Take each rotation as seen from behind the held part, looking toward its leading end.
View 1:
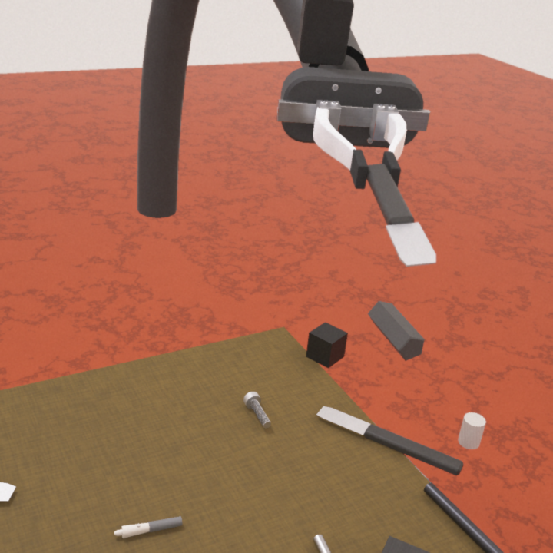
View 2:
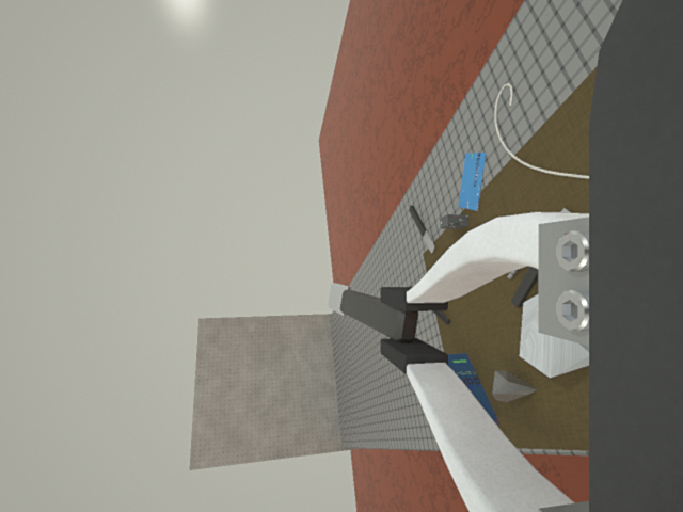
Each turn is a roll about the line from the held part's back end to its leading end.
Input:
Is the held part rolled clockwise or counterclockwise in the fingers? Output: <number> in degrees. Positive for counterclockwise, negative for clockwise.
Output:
-10
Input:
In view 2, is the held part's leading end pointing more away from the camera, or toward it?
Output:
Away
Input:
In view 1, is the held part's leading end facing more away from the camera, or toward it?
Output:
Toward
